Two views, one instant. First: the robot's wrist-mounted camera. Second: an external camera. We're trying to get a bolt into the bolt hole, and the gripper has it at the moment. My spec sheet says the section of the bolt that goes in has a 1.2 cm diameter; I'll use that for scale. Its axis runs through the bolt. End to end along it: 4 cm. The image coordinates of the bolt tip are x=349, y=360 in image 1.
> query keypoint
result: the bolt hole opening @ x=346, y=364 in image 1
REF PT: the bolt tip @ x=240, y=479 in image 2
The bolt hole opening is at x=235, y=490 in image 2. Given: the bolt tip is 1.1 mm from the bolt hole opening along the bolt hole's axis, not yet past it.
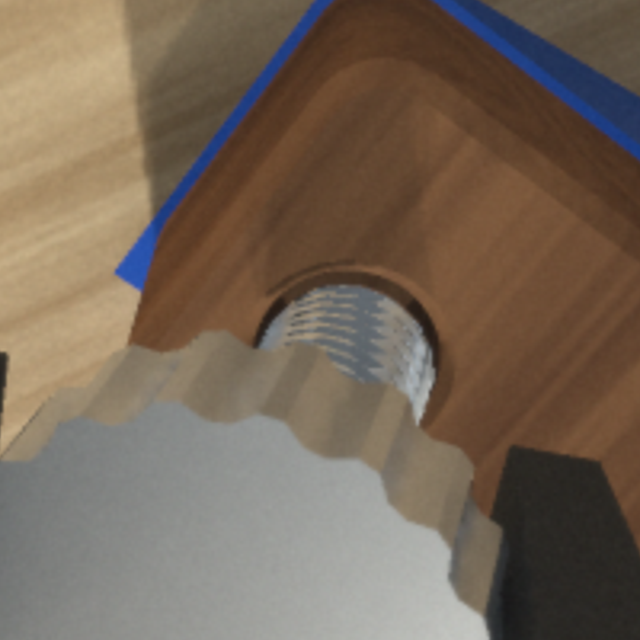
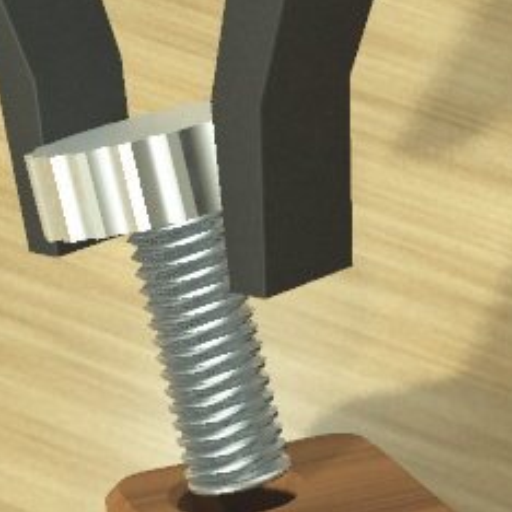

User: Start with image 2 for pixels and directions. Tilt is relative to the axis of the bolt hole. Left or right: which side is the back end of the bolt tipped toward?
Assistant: Left
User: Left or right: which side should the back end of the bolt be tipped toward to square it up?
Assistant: Right
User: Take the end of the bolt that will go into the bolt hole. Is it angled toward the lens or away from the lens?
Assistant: Toward the lens
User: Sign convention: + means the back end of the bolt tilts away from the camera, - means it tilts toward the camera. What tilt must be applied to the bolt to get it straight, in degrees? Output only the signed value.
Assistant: -7
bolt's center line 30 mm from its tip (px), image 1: x=251, y=568
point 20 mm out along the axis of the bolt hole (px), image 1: x=344, y=499
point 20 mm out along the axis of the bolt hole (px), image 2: x=216, y=318
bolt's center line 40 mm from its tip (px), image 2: x=154, y=126
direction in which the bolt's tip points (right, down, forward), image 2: [0.25, 0.95, 0.19]
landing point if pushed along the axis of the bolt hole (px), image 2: x=241, y=488
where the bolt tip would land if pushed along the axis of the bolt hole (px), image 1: x=349, y=354
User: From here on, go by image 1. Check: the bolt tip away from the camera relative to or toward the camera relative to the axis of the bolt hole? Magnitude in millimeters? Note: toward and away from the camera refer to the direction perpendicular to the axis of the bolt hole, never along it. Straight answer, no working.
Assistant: toward, 1 mm
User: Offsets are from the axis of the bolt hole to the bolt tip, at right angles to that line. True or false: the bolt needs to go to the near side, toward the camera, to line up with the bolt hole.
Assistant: False
